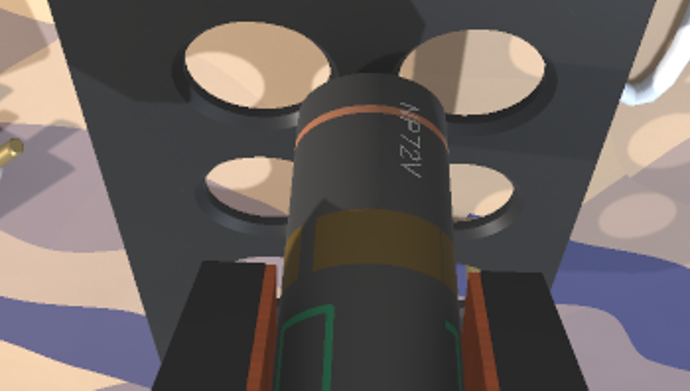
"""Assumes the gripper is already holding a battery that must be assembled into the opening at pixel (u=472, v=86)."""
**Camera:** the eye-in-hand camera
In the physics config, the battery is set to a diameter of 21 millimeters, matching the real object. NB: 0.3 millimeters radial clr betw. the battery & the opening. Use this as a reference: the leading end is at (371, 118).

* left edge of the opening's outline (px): (398, 89)
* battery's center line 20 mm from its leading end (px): (369, 252)
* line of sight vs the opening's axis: 52°
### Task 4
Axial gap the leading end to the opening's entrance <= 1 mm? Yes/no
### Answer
no
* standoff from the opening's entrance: 5 mm
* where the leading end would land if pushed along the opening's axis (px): (372, 93)
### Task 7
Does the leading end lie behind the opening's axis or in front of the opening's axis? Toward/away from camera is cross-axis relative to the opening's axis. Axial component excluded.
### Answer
behind
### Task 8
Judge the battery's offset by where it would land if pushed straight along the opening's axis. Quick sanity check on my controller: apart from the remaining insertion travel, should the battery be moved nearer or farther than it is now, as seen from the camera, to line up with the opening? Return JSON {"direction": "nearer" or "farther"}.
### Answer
{"direction": "nearer"}
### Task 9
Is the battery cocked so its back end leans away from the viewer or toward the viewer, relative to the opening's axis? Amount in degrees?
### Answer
0°
